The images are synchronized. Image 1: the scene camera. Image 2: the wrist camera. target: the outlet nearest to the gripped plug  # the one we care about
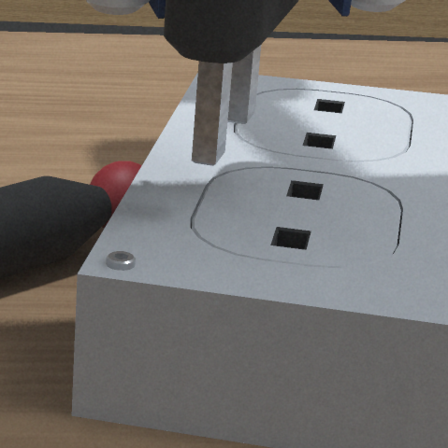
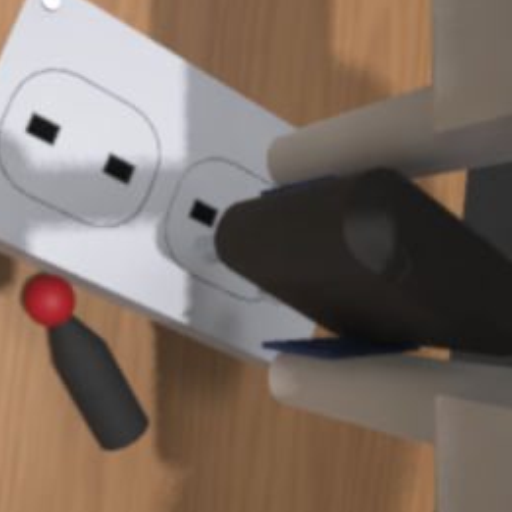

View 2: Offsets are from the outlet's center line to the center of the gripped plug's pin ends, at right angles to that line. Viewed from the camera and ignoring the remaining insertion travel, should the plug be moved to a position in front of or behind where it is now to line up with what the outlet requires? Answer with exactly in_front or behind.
behind

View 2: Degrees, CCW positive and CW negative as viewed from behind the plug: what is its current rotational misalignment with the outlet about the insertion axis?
-5°

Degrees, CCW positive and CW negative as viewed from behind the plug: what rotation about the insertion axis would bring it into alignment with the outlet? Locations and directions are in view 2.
5°

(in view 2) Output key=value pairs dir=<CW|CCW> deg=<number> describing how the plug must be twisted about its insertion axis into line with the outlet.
dir=CCW deg=5

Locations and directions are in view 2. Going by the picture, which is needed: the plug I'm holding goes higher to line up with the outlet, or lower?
higher

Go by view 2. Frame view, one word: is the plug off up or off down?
down

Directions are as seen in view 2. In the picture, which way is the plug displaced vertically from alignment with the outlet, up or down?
Down

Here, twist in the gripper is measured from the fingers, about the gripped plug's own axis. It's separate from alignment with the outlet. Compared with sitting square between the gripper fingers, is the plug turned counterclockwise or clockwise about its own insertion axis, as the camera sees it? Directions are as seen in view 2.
Clockwise

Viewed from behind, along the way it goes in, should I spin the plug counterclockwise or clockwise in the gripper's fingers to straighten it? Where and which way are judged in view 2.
counterclockwise
